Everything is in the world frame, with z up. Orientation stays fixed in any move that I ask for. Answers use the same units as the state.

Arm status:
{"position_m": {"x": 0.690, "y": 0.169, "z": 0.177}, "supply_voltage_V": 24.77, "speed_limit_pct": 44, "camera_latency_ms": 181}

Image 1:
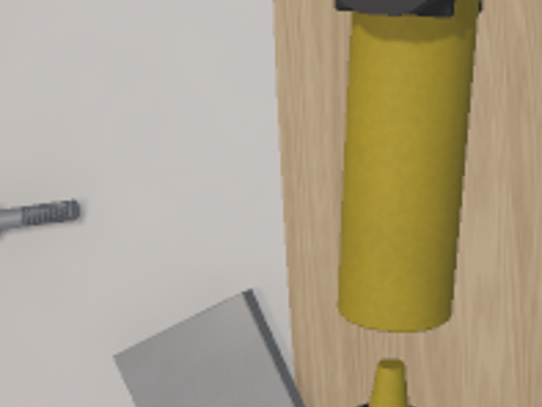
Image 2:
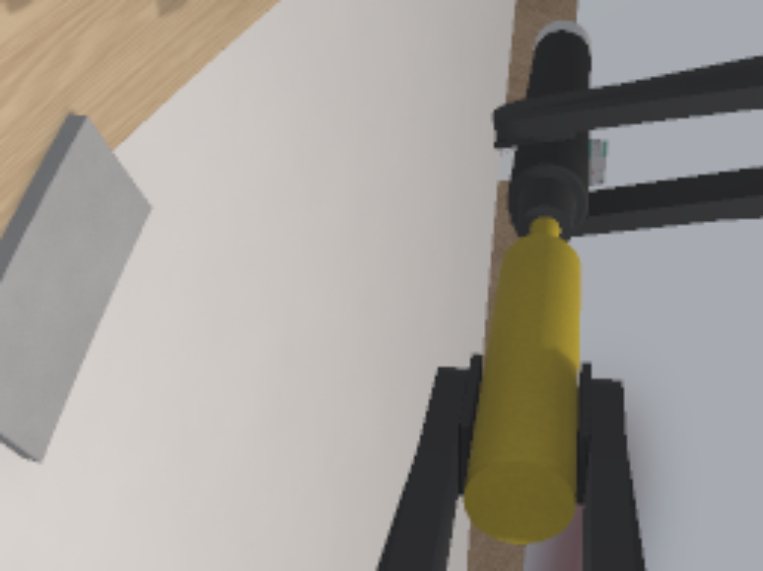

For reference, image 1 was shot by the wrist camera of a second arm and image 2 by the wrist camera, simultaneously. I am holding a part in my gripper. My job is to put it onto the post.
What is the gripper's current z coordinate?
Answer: 0.177
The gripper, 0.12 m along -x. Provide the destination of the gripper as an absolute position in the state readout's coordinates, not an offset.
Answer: {"x": 0.570, "y": 0.169, "z": 0.177}
